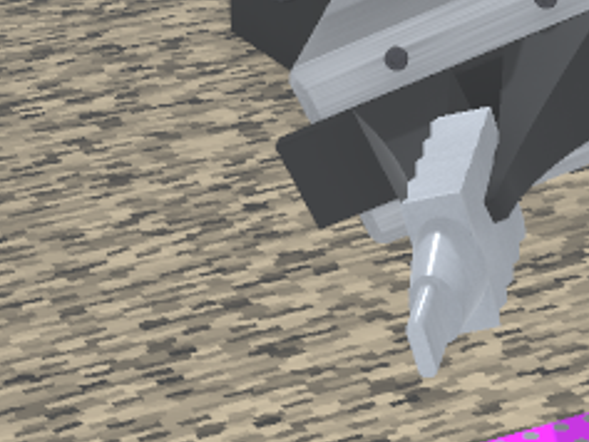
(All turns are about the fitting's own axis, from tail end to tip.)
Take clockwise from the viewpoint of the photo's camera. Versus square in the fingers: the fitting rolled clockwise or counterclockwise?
Clockwise
